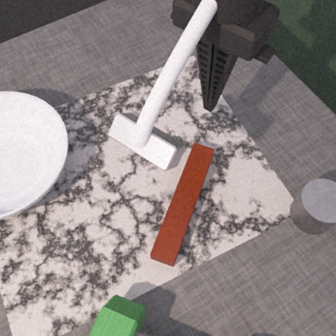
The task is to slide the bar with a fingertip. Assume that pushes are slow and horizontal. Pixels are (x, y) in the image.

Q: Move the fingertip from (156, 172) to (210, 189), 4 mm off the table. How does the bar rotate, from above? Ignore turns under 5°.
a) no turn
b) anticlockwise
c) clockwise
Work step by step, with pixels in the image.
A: In the image, it goes mostly right.
The center of mass is at (184, 201).
The push's line passes above the center of mass.
Pushing right, above the center of mass, turns it clockwise.
Answer: c
